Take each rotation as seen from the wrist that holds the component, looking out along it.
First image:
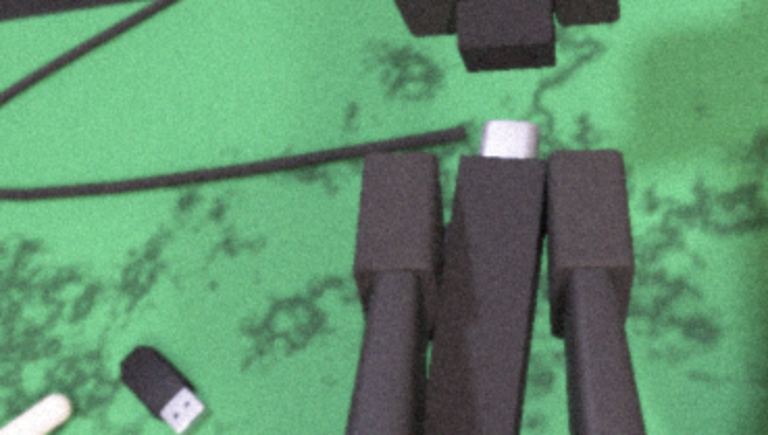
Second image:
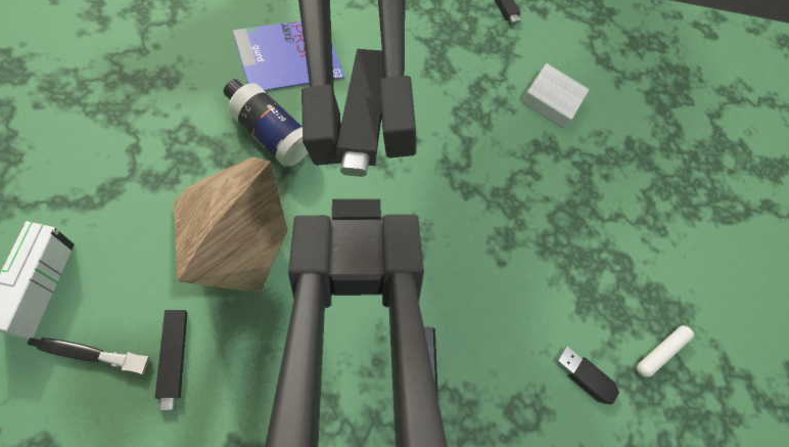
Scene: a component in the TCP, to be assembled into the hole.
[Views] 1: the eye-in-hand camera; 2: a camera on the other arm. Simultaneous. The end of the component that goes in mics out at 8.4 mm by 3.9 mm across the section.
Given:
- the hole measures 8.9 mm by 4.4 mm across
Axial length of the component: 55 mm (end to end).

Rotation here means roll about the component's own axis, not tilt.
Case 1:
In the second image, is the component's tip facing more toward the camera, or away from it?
Toward

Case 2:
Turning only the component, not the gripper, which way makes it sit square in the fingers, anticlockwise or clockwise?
Clockwise

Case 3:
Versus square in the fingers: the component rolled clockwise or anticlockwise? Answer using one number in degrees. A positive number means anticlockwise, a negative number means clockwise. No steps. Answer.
7
